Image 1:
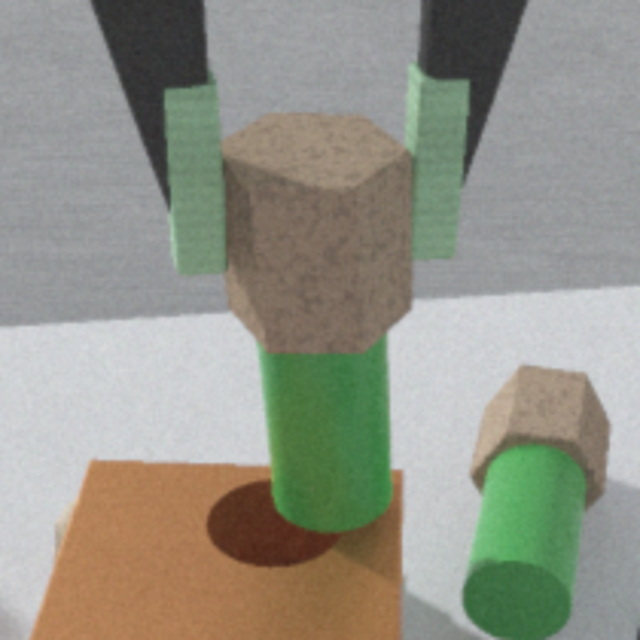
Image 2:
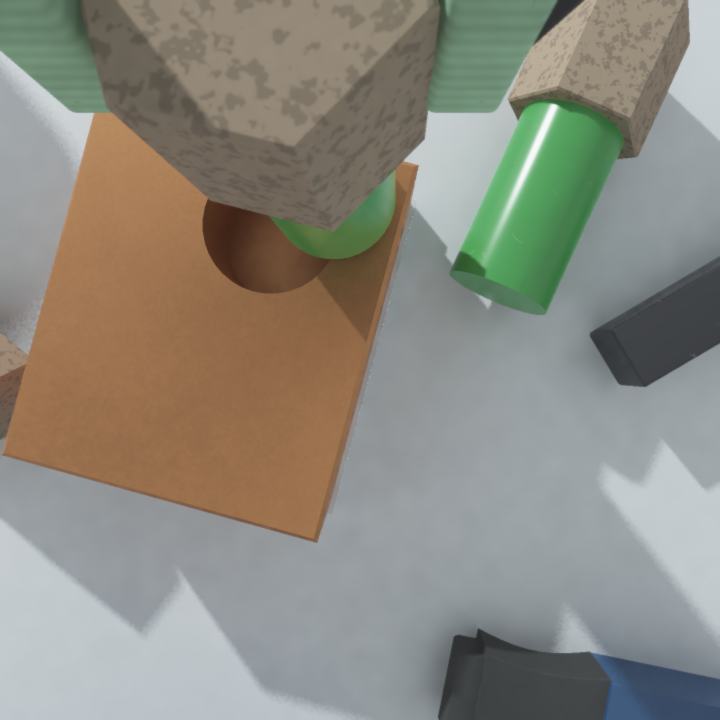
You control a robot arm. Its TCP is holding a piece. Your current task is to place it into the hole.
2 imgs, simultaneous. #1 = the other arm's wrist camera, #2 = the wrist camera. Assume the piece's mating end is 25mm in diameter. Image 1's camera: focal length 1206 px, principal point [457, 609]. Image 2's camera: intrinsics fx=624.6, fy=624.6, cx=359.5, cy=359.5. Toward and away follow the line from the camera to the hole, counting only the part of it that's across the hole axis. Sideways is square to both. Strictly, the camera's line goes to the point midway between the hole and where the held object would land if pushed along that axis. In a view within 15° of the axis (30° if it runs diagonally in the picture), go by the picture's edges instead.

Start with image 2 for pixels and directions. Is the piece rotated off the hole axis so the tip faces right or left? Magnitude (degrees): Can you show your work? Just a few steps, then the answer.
Tip at [334, 197]
50 mm back along its center line: [292, 88]
If it were straight, that would be at [307, 89]
The difference has a component of 12.5 px left
At about 8.1 px/mm, that's 12.5 / 8.1 = 1.5 mm
Its top leans asin(1.5 / 50) = 2° that way, so its tip points right
Final answer: right, 2°

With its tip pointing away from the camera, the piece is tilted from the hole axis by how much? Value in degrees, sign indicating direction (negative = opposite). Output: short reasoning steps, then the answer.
If it were straight, the piece would be seen about 16° from end-on
It's seen about 16° from end-on
Its top leans 16 - 16 = 0°
Final answer: 0
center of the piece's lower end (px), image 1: [333, 493]
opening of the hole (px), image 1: [276, 521]
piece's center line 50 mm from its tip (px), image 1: [318, 279]
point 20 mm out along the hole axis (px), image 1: [271, 442]
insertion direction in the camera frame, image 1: [-0.05, 0.72, 0.69]
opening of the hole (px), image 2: [271, 224]
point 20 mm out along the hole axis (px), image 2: [251, 198]
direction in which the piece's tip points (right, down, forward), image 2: [0.06, 0.01, 1.00]
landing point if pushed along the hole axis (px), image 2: [334, 199]
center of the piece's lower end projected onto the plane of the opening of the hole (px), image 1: [333, 497]

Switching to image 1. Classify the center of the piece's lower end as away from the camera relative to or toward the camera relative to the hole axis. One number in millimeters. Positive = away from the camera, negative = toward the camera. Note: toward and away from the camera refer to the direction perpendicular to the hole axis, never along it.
7.1

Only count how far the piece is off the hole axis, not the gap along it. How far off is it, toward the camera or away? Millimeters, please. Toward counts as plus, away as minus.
-7.1 mm
